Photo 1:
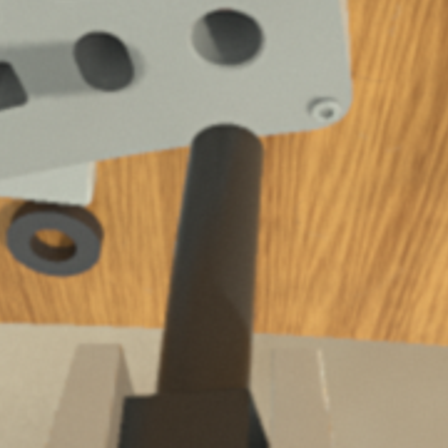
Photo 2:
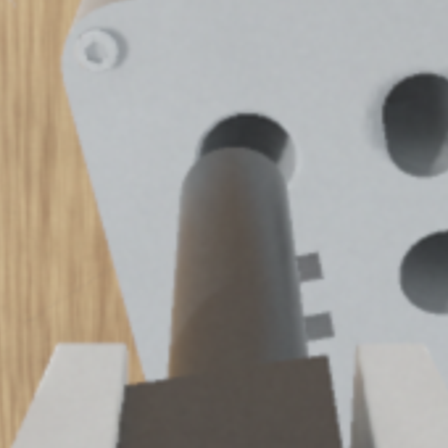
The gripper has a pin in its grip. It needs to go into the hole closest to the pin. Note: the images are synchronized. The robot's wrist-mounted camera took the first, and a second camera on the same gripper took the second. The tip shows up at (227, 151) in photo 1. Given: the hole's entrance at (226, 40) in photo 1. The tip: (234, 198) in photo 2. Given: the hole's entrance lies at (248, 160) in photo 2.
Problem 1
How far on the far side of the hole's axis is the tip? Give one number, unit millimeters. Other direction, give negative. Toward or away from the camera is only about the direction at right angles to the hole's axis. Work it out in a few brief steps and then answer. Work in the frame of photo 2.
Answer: Photo 2: tip at (234, 198), hole at (248, 160)
Photo 1: tip at (227, 151), hole at (226, 40)
Let g be the gap along the axis, d the offset away from photo 2's camera, and s the offset to the right in photo 2
s ≈ -1.9 mm
In photo 2 it looks 4.2 mm out along the axis: 0.37 g + 0.93 d + 0.01 s = 4.2
In photo 1 it looks 18.9 mm out along the axis: 0.55 g - 0.82 d + 0.15 s = 18.9
Solving: g = 26.1 mm, d = -5.9 mm
Final answer: -5.9
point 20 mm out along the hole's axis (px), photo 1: (216, 103)
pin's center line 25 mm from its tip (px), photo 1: (214, 263)
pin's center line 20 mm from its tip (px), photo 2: (236, 275)
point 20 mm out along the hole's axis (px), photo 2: (251, 220)
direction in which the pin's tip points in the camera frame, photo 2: [0.00, -0.44, 0.90]
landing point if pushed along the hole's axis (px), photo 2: (231, 122)
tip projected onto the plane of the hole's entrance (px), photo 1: (238, 64)
